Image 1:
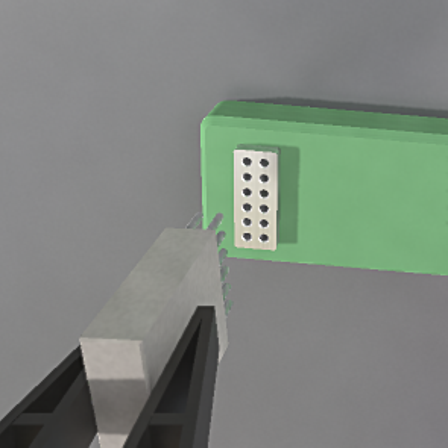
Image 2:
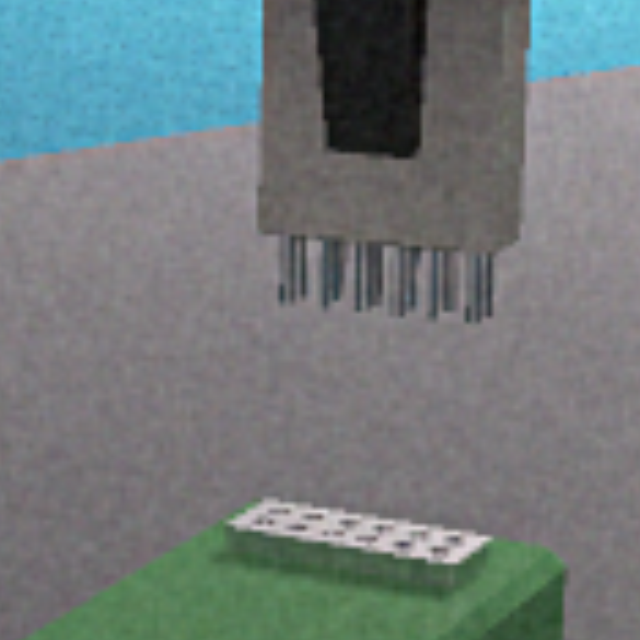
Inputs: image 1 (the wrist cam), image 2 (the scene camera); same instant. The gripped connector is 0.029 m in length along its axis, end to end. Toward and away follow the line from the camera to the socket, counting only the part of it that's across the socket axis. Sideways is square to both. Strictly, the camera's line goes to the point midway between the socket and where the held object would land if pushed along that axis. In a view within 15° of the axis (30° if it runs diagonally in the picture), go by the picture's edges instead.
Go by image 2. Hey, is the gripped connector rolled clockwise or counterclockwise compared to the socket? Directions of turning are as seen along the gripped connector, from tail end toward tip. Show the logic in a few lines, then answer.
Across its tip, its midline runs from (294, 299) to (479, 319)
Matched to the socket, that would run from (297, 298) to (476, 320)
So it's rolled about 4° counterclockwise
=> Counterclockwise
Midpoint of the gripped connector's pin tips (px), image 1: (214, 260)
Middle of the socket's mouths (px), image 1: (255, 201)
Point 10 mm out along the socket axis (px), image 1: (239, 230)
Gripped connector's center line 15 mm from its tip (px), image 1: (174, 325)
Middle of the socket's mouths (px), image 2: (358, 531)
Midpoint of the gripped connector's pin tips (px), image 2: (385, 309)
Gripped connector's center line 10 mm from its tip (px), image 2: (389, 199)
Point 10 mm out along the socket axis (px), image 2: (361, 426)
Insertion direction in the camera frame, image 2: [-0.01, 0.96, 0.27]
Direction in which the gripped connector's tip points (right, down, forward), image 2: [-0.02, 0.97, 0.24]
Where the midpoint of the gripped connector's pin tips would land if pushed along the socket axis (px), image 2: (378, 532)
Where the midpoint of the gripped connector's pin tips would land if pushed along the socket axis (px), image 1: (252, 193)

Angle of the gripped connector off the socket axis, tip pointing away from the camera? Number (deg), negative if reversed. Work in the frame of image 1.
-1

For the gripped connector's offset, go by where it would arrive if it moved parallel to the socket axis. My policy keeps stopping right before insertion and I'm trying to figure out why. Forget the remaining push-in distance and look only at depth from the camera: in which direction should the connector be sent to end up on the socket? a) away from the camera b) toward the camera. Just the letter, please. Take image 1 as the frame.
a

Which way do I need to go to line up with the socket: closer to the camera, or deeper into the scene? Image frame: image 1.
Deeper into the scene.
